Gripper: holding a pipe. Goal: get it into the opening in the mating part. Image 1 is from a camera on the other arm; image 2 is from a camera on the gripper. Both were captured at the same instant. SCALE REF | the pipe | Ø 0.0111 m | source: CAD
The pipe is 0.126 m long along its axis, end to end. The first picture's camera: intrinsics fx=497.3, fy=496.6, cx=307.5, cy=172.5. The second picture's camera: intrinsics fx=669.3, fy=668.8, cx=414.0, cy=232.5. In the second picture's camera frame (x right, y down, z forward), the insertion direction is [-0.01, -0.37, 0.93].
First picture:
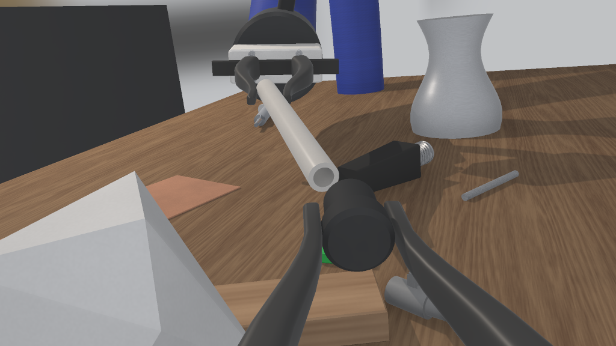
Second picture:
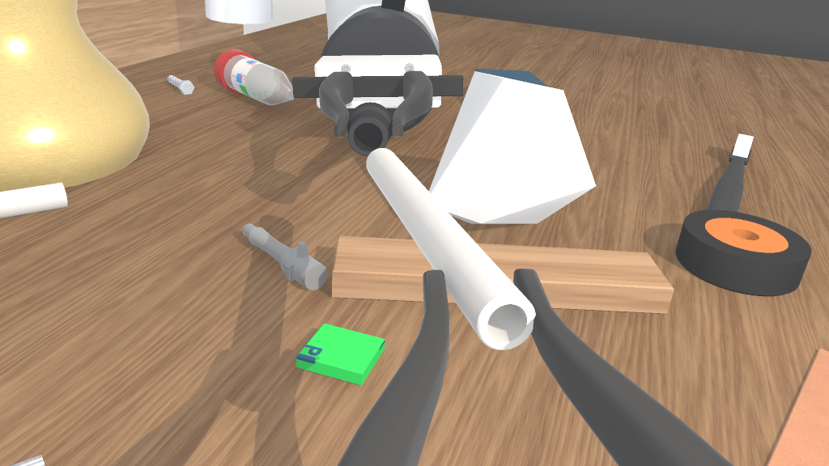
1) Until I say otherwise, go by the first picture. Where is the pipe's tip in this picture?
(323, 177)
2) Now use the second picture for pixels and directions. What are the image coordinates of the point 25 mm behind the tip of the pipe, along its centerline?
(395, 181)
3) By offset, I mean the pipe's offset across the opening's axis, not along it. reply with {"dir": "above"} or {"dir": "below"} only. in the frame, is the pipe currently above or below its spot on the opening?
{"dir": "below"}
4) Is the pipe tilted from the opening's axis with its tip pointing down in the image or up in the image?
down
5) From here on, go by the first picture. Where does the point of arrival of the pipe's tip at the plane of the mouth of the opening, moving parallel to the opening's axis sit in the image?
(328, 211)
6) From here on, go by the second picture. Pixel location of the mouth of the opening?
(368, 137)
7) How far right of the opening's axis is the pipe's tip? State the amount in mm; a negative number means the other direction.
6.1
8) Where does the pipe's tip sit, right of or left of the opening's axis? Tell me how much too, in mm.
6.1 mm right
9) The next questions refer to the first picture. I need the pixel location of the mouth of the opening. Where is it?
(349, 202)
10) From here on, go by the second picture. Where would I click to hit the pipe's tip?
(381, 163)
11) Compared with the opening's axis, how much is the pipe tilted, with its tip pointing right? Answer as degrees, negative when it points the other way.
-12
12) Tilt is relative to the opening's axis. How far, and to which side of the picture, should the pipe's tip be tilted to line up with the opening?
12° to the right
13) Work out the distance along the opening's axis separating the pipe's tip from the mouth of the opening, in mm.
27.0
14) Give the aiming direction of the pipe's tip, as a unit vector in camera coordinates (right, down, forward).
[-0.22, -0.32, 0.92]
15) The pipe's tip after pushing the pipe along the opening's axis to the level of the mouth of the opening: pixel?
(383, 144)
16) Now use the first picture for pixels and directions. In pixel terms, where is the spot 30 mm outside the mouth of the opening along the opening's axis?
(340, 166)
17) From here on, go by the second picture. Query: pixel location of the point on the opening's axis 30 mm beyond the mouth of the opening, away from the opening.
(363, 158)
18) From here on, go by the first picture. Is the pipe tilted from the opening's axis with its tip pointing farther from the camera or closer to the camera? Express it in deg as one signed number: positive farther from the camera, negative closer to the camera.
5
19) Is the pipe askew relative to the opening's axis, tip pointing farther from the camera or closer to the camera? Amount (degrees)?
5° farther
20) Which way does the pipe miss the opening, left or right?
left
